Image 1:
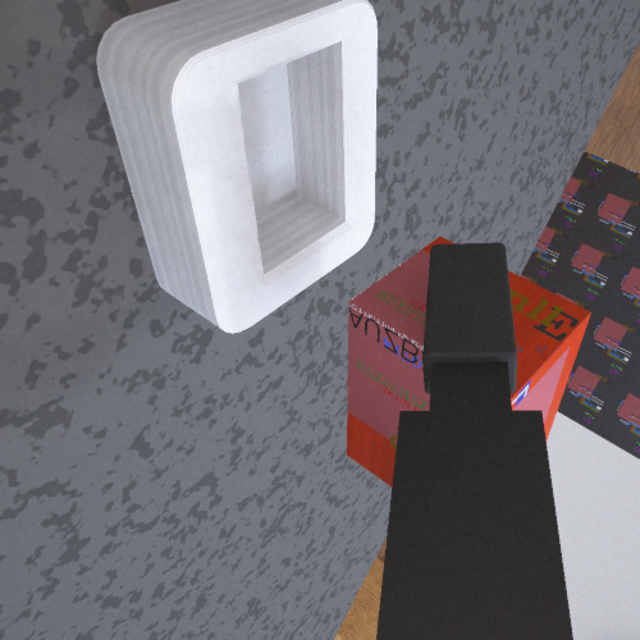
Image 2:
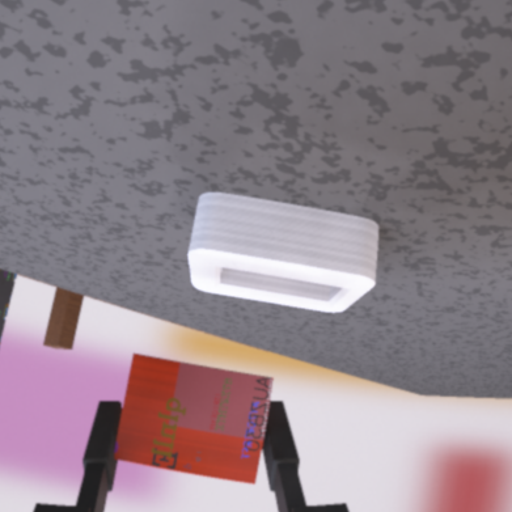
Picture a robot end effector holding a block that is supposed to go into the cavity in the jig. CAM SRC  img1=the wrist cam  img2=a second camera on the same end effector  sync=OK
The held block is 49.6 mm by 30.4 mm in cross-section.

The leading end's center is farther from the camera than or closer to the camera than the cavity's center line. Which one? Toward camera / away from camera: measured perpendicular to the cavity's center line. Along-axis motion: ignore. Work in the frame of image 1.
Farther
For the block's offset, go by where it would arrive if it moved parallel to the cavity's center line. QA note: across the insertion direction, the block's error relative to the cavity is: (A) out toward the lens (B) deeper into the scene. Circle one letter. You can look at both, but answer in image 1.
B
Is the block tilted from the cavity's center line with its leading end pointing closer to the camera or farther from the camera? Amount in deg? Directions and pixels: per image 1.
0°
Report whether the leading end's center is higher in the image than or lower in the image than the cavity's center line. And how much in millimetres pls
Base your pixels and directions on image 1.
28 mm lower
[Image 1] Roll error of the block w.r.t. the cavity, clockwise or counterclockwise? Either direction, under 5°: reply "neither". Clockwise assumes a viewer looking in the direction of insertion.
neither
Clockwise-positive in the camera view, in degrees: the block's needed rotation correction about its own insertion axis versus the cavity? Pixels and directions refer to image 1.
-2°
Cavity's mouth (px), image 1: [306, 167]
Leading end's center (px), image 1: [390, 350]
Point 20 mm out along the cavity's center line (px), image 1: [369, 198]
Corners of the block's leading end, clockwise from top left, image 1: [347, 301], [439, 235], [420, 385], [346, 454]
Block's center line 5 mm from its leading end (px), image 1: [407, 360]
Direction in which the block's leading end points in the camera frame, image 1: [-0.79, -0.47, 0.39]
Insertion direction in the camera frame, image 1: [-0.79, -0.47, 0.39]
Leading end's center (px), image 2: [202, 369]
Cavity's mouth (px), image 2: [278, 288]
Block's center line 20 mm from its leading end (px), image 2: [193, 421]
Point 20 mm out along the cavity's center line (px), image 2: [271, 335]
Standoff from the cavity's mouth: 40 mm
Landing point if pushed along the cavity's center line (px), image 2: [220, 268]
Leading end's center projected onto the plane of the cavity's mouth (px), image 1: [270, 277]
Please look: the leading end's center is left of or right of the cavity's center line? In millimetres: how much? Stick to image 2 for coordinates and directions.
25 mm left
